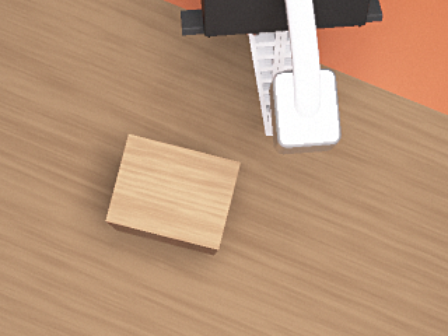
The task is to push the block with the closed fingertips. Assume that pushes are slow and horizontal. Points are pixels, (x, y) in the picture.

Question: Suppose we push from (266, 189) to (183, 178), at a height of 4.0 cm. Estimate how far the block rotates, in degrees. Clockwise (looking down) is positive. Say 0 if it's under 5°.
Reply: -34

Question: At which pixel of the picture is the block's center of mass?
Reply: (174, 199)

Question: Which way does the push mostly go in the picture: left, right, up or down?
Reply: left
